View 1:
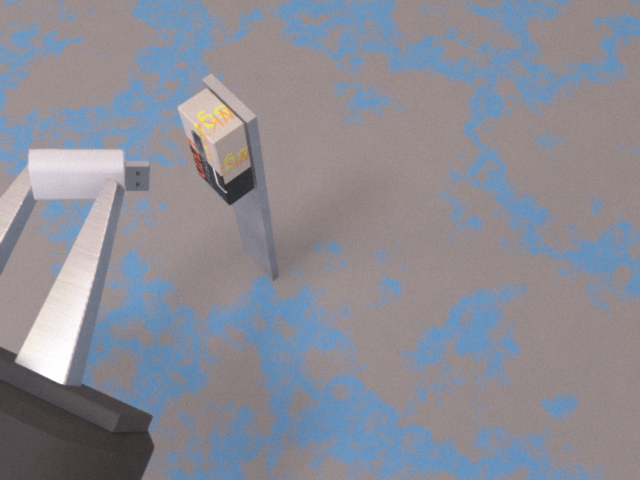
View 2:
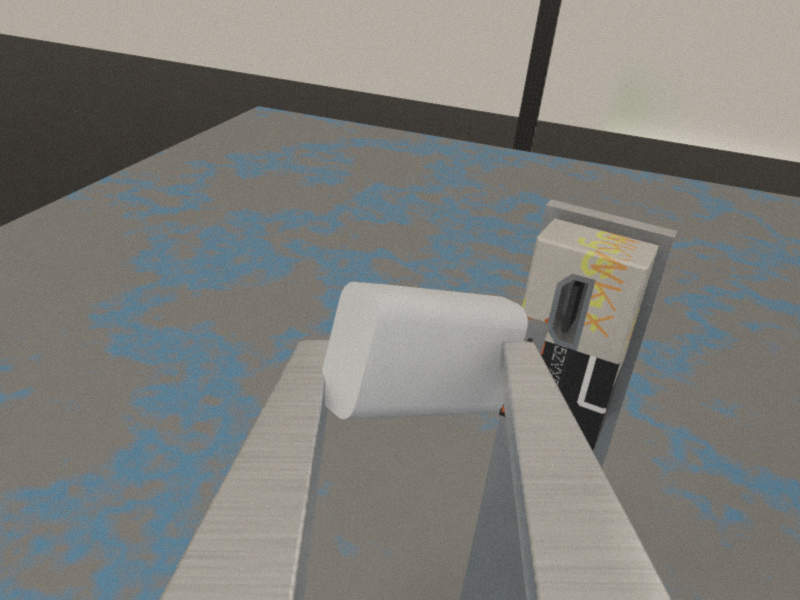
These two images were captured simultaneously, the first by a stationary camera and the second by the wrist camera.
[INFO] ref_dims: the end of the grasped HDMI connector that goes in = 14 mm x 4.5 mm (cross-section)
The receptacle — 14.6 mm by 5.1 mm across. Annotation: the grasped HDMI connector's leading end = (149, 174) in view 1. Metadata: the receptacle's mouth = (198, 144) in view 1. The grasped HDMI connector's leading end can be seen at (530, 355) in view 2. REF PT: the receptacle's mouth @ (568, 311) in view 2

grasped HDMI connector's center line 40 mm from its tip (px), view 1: (35, 175)
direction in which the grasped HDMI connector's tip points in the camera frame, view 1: [0.95, -0.04, 0.32]
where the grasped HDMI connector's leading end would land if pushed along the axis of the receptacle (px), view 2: (561, 308)
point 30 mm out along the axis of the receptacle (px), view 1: (135, 187)
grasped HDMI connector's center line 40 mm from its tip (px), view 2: (353, 350)
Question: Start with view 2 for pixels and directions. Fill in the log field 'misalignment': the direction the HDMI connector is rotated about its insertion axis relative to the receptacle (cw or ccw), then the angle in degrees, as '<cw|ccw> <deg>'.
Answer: ccw 4
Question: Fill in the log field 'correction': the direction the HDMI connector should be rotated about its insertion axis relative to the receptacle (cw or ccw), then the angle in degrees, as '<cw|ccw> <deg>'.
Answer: cw 4
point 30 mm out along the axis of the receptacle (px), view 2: (527, 377)
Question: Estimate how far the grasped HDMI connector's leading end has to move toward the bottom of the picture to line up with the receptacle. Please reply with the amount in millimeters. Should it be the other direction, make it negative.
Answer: +0.2
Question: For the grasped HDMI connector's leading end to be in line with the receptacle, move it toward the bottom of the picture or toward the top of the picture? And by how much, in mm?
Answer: down, 0.2 mm
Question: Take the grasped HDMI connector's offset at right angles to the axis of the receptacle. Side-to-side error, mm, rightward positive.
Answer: -1.5 mm
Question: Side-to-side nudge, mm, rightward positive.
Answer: 1.5 mm
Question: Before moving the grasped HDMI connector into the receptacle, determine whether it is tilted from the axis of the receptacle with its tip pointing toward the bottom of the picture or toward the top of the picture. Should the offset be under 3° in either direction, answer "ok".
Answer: down
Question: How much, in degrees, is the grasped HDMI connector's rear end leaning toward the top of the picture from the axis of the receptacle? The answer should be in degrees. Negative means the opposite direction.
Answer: +19
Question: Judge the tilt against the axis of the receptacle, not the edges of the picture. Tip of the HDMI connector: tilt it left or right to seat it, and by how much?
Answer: Left by 28°
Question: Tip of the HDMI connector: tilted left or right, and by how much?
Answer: Right by 28°
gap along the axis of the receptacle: 22.7 mm
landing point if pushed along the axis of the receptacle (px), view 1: (196, 142)
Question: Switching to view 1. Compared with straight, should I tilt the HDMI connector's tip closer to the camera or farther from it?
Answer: Farther from the camera.
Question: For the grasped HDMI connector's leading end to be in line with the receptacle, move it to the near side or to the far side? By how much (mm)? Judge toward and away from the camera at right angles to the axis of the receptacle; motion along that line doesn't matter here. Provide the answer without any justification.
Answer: near side, 0.8 mm
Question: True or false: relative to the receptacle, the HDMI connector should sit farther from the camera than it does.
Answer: False
